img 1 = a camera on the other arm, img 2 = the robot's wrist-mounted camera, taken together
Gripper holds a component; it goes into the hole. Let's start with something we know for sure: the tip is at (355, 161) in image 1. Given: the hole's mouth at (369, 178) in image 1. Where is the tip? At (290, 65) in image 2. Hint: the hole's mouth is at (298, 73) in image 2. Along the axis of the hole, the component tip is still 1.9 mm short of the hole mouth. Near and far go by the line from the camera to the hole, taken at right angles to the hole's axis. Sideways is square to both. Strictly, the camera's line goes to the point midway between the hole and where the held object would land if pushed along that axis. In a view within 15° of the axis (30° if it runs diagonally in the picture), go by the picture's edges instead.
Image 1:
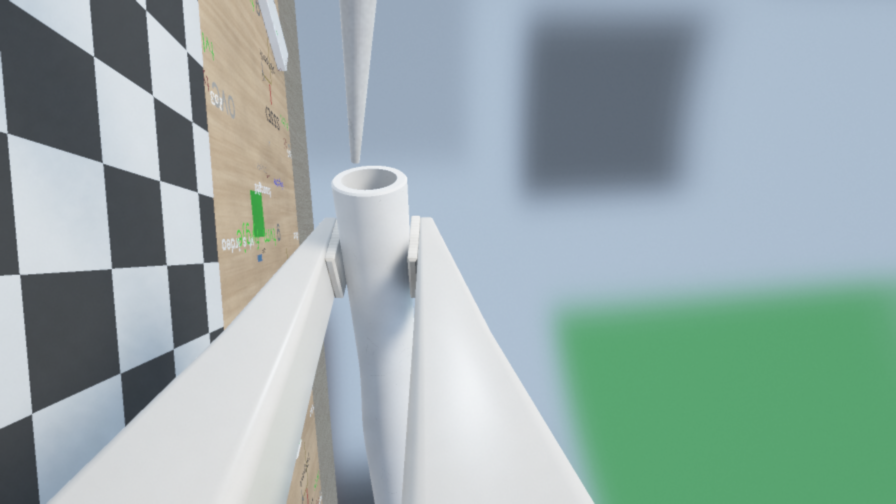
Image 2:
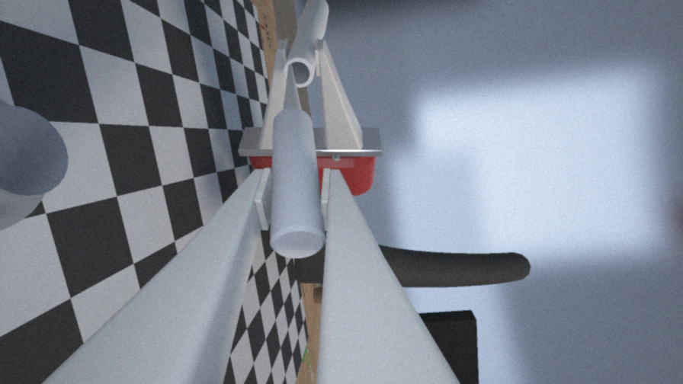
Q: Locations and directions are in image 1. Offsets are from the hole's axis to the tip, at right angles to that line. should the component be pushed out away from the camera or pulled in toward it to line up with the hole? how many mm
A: pulled in toward the camera, 5 mm
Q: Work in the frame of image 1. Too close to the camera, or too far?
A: Too far.
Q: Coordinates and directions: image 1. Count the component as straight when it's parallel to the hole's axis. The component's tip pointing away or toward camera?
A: away
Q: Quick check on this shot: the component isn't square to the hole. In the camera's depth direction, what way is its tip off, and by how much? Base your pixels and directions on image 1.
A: Away from the camera, 7°
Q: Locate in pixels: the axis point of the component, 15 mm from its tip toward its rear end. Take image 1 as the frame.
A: (356, 86)
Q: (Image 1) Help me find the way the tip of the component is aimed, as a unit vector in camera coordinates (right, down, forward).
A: [-0.14, 0.78, 0.61]
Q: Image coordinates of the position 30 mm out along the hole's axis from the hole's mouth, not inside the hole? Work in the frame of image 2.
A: (290, 101)
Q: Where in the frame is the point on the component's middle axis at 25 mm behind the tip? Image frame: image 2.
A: (291, 93)
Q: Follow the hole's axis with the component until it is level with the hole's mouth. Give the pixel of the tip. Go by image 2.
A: (290, 64)
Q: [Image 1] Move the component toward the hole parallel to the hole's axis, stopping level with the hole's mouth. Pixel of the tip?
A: (356, 170)
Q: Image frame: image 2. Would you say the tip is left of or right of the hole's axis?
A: left
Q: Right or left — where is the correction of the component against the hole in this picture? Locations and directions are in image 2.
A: Right
